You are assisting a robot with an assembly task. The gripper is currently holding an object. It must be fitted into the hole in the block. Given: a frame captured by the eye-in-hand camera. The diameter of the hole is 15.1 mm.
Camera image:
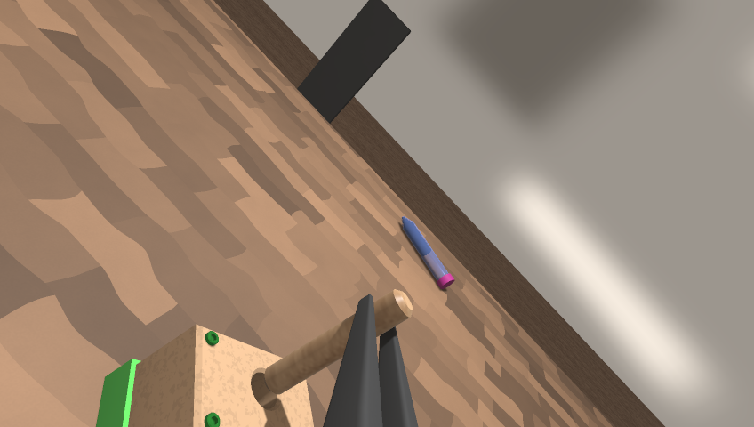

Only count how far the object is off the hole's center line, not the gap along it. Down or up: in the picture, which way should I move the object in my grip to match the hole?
down
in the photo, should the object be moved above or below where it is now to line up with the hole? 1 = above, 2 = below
2
